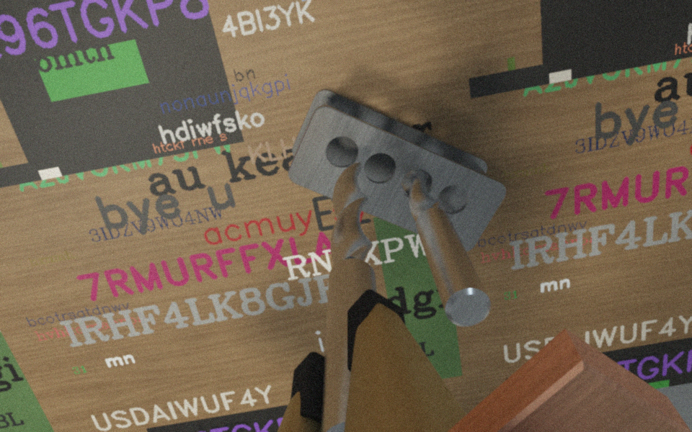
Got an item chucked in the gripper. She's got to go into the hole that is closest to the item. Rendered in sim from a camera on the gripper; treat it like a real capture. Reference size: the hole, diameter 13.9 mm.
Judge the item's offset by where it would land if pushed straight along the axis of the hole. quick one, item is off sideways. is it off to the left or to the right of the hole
to the right

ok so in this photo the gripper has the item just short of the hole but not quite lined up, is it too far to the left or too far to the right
too far to the right

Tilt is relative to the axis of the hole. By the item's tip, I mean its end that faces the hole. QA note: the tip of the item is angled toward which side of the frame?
Right

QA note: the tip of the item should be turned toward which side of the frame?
Left

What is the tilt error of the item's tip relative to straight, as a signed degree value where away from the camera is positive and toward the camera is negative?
-3°

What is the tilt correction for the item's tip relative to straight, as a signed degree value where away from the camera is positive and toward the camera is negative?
+3°

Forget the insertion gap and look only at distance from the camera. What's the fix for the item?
Move it toward the camera.

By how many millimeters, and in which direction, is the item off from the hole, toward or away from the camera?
2.1 mm away from the camera
